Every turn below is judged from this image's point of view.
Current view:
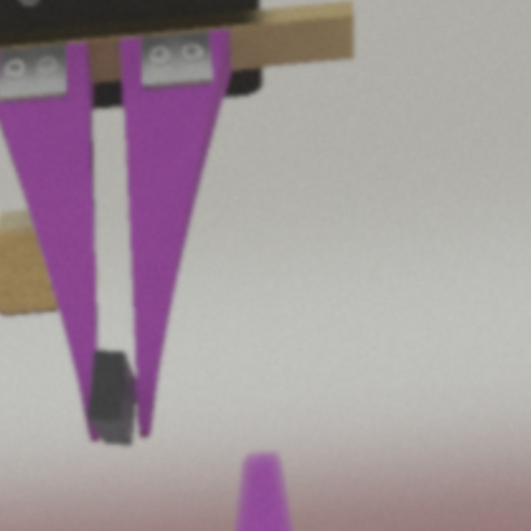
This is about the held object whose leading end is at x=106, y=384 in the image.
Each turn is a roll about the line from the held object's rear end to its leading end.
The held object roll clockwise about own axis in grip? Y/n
yes
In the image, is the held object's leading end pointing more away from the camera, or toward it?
toward
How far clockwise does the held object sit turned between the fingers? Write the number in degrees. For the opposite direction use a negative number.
+9.0
